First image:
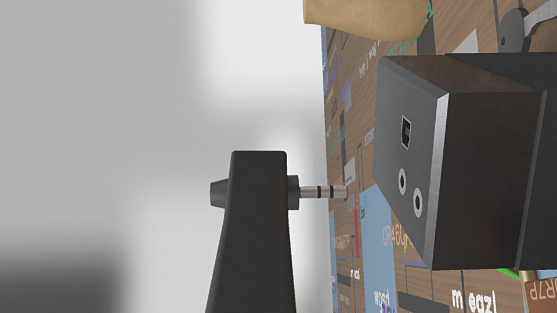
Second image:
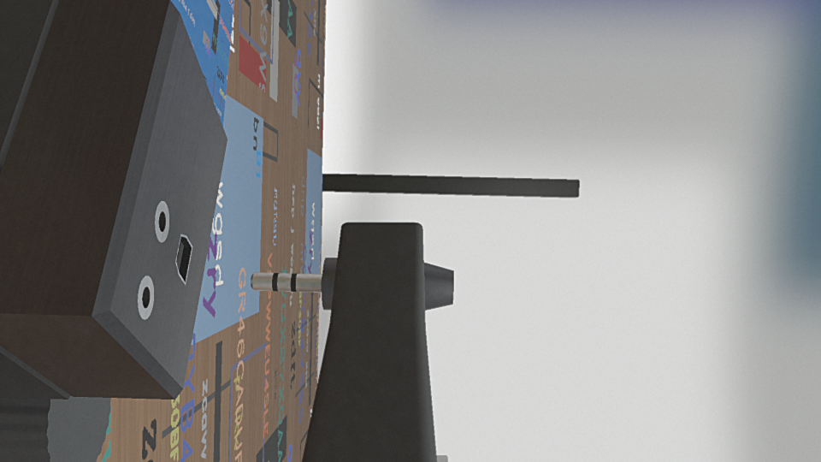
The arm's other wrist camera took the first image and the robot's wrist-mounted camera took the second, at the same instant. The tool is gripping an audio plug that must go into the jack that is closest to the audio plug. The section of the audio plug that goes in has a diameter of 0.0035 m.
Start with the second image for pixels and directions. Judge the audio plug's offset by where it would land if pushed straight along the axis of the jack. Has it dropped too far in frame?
No

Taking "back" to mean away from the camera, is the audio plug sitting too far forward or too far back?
too far back

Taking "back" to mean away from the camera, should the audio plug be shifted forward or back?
forward
